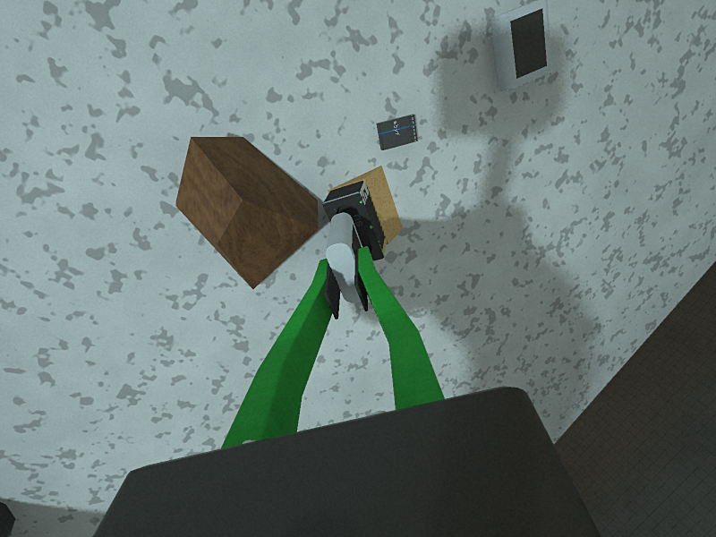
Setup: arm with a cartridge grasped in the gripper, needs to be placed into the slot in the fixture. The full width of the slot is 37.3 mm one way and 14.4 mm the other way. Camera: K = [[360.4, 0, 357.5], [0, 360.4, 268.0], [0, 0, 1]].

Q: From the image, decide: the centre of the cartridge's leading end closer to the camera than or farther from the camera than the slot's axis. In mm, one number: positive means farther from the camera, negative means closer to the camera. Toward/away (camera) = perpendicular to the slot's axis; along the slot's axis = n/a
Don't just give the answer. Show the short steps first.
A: Leading end at (348, 239), slot at (354, 231)
Gap along the axis ≈ 9.4 mm
Pushed straight in, it lands at (351, 232)
Its miss has a component of 2.0 px farther from the camera
Scale that way ≈ 1.39 px/mm
Offset = 2.0 / 1.39 = 1.4 mm
Final answer: +1.4

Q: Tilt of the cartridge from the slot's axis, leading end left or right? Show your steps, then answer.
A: Leading end at (348, 239)
30 mm back along its center line: (347, 263)
If it were straight, that would be at (339, 266)
The difference has a component of 6.7 px right
At about 1.85 px/mm, that's 6.7 / 1.85 = 3.6 mm
Its tail end leans asin(3.6 / 30) = 7° that way, so its leading end points left
Final answer: left

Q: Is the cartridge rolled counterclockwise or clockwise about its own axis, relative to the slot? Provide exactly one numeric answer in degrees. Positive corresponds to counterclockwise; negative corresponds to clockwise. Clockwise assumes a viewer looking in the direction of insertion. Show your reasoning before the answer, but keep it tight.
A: Across its leading end, its midline runs from (338, 242) to (358, 236)
Matched to the slot, that would run from (338, 243) to (358, 236)
So it's rolled about 2° clockwise
Final answer: -2

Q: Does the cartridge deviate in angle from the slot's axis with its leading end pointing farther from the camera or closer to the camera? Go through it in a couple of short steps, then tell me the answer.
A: Leading end at (348, 239)
30 mm back along its center line: (347, 263)
If it were straight, that would be at (339, 266)
The difference has a component of 4.9 px closer to the camera
At about 1.52 px/mm, that's 4.9 / 1.52 = 3.2 mm
Its tail end leans asin(3.2 / 30) = 6° that way, so its leading end points farther from the camera
Final answer: farther

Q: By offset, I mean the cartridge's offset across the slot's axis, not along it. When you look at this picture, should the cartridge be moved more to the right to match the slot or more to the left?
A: right
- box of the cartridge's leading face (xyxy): [331, 212, 365, 264]
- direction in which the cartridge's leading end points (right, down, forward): [0.00, -0.49, 0.87]
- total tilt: 9 degrees
